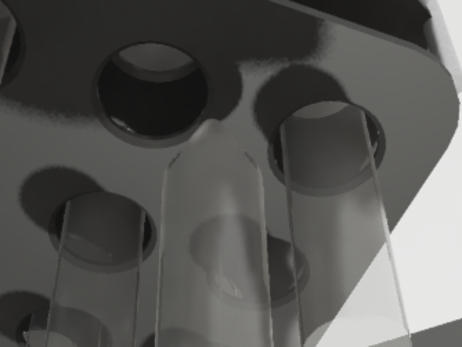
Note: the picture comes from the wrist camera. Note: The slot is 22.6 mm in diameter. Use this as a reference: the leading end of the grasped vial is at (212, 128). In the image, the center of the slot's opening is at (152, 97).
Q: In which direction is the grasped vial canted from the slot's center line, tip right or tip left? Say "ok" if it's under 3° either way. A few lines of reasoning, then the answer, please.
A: Tip at (212, 128)
50 mm back along its center line: (213, 317)
If it were straight, that would be at (213, 309)
The difference has a component of 0.3 px right
At about 6.19 px/mm, that's 0.3 / 6.19 = 0.0 mm
Its back end leans asin(0.0 / 50) = 0° that way
=> ok

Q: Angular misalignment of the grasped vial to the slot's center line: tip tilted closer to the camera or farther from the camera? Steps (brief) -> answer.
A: Tip at (212, 128)
50 mm back along its center line: (213, 317)
If it were straight, that would be at (213, 309)
The difference has a component of 8.2 px farther from the camera
At about 4.31 px/mm, that's 8.2 / 4.31 = 1.9 mm
Its back end leans asin(1.9 / 50) = 2° that way, so its tip points closer to the camera
=> closer

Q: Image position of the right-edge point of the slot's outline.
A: (208, 99)

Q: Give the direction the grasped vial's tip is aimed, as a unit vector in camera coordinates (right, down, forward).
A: [0.00, -0.76, 0.65]

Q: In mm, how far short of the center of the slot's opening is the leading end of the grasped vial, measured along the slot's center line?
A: 8.4 mm

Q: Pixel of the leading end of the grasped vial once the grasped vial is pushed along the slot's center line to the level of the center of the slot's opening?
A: (211, 104)

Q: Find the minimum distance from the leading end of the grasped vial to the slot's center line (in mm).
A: 12.1 mm
